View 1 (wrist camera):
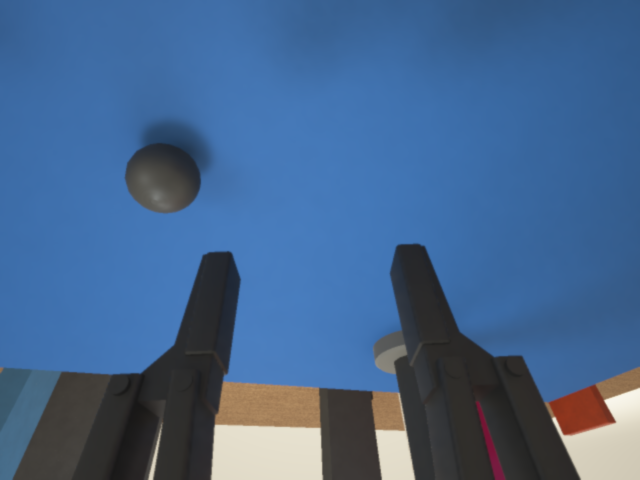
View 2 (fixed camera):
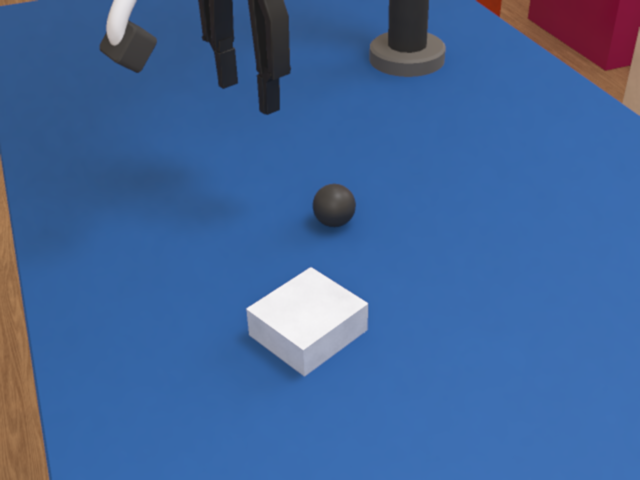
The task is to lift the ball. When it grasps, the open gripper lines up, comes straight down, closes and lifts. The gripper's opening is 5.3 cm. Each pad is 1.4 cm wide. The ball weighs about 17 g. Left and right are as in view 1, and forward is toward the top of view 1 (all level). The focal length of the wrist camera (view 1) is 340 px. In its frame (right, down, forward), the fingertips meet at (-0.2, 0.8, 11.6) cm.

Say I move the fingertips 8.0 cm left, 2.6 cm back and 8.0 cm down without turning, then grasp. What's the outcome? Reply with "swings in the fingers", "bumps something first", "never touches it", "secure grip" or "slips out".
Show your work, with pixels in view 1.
Open fingertips: (115, 182) and (213, 178)
Their height above the table: 2.3 cm
Way in: clear.
The fingers overlap it by 1.5 cm from their tips.
Width at the pads: 3.7 cm
Once gripped, the pads press on it about 10° from head-on.
Weight: about 17 g
Center of mass: (164, 178), 0.2 cm horizontally from the middle of where it's gripped
The pads can hold that.
Answer: secure grip

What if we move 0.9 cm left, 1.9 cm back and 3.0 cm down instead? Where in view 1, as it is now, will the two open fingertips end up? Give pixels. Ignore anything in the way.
(232, 237) and (352, 232)

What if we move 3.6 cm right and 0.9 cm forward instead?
(345, 244) and (508, 237)

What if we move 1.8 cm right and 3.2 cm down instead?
(291, 200) and (421, 195)

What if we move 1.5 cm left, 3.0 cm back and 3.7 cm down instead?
(225, 243) and (336, 238)

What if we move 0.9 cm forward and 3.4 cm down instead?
(243, 180) and (380, 175)

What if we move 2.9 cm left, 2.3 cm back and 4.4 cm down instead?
(195, 223) and (307, 218)
